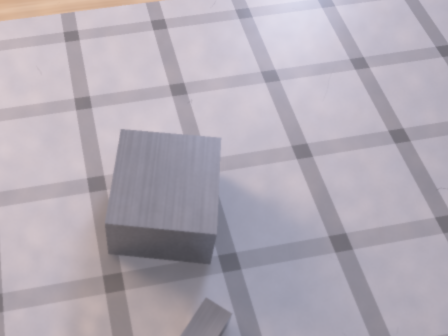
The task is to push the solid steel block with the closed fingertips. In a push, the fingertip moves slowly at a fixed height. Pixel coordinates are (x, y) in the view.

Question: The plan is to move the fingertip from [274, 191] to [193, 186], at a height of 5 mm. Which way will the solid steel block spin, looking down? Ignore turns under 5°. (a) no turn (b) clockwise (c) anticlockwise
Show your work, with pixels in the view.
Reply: In the view, it goes mostly left.
The center of mass is at [164, 195]. Projected to the push's height, it's at [164, 204].
The push's line passes above the center of mass.
Pushing left, above the center of mass, turns it counterclockwise.
Answer: c
